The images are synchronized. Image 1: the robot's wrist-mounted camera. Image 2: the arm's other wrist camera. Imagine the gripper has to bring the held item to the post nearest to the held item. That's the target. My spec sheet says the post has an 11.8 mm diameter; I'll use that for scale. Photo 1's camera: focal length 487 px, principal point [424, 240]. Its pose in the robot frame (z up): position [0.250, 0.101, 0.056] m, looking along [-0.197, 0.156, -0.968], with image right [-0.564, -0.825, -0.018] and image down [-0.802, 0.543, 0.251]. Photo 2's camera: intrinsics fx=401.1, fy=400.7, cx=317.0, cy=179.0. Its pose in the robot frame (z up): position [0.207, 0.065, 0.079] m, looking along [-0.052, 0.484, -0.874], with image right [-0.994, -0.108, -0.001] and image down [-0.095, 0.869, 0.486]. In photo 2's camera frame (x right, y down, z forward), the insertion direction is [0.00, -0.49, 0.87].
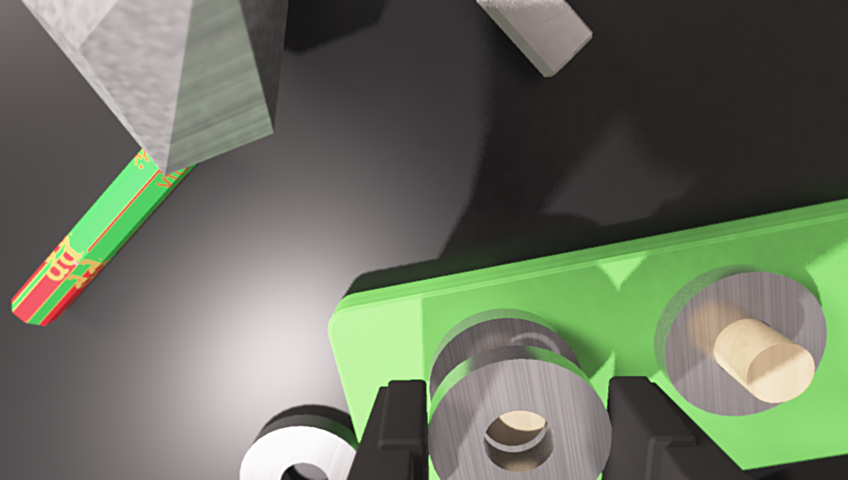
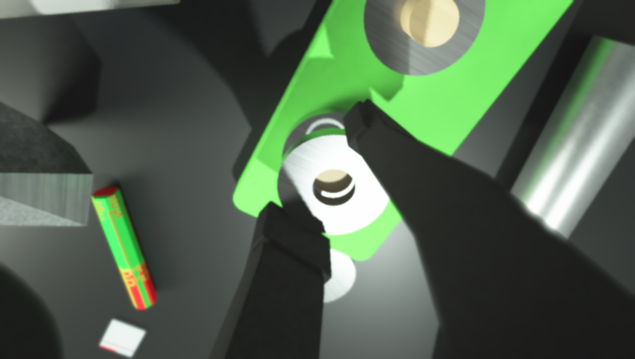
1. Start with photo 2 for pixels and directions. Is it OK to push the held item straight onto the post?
Yes. It's lined up and straight, so guide it straight on.
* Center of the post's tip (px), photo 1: [513, 418]
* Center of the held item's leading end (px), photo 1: [514, 423]
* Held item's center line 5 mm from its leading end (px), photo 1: [518, 441]
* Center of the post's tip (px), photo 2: [333, 176]
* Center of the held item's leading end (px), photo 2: [333, 178]
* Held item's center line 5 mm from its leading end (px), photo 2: [333, 187]
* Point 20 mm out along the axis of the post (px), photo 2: [336, 215]
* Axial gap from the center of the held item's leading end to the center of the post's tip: 1 mm
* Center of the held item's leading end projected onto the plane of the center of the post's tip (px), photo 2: [333, 176]
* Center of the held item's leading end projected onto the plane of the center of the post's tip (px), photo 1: [513, 418]
